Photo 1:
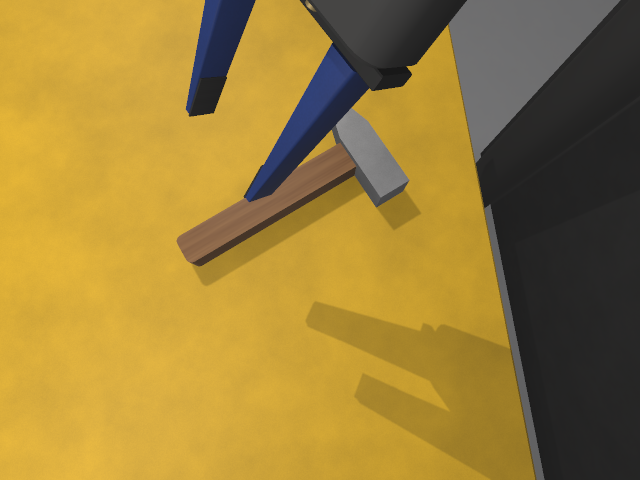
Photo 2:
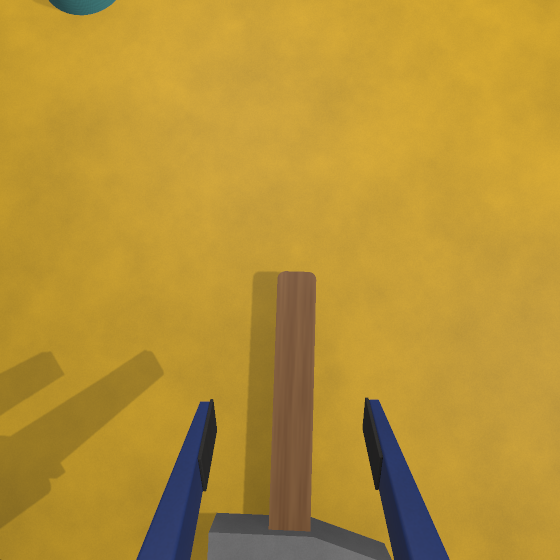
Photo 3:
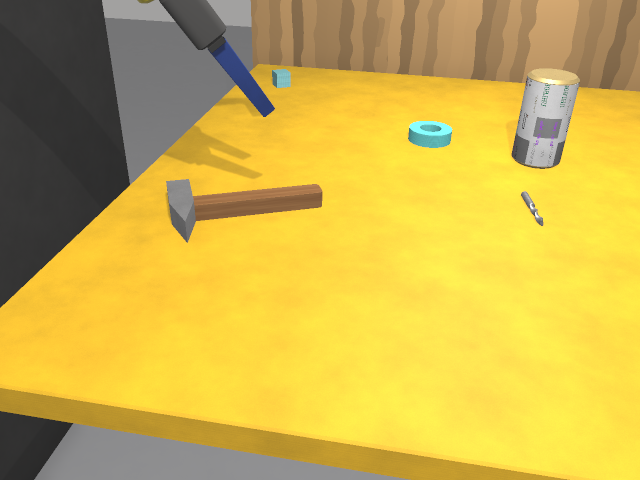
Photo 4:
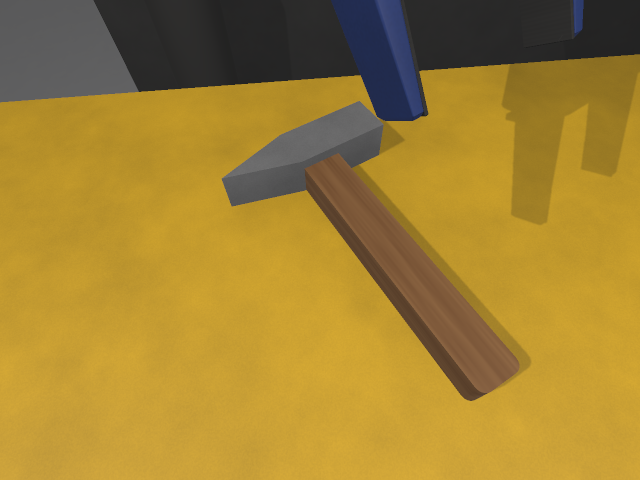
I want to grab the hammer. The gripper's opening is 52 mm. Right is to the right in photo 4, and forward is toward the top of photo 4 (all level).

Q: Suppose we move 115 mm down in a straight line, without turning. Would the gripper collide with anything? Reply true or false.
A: false
